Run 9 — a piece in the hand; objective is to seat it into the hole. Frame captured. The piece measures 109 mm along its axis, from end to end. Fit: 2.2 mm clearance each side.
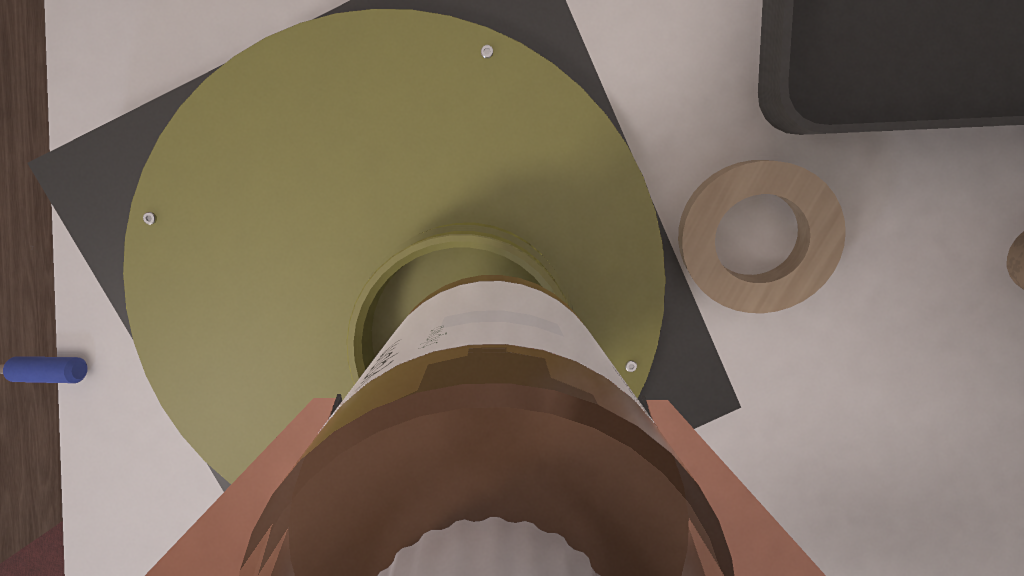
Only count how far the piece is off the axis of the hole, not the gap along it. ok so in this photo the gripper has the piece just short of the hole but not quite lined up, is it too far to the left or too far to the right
too far to the right

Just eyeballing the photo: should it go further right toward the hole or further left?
It should go further left.

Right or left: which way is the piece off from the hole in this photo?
It's off to the right.

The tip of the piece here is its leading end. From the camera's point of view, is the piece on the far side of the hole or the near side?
The far side

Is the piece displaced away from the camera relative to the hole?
Yes

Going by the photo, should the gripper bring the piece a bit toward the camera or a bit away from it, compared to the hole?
A bit toward the camera, 1.9 mm.
